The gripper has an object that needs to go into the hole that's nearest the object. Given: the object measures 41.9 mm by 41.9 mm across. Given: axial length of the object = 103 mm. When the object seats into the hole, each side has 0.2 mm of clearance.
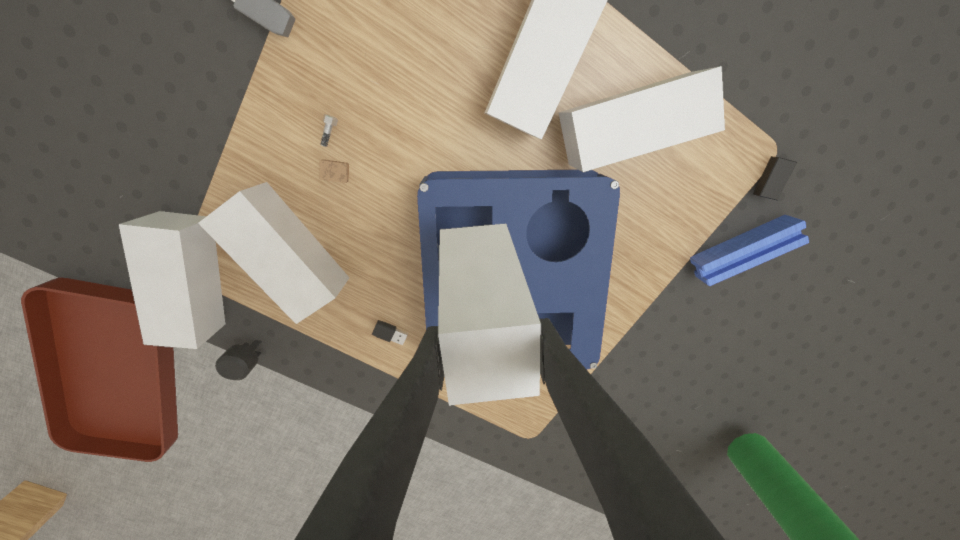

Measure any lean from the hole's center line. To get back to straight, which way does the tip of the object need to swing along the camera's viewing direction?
Away from the camera

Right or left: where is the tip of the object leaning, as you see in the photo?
left

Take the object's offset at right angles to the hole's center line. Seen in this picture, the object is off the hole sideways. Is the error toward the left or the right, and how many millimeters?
Toward the right, 7.1 mm

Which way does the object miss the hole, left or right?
right

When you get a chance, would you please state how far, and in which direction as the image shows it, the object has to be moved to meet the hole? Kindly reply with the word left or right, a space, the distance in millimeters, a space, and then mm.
left 7.1 mm

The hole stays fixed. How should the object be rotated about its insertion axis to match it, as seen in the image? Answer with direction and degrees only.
clockwise 4 degrees

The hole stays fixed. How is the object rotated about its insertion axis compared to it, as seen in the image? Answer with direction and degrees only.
counterclockwise 4 degrees

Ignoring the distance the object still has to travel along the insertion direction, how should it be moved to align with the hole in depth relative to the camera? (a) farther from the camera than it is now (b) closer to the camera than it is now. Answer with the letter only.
b

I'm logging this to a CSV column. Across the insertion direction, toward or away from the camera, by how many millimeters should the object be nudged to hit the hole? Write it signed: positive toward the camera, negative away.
2.4
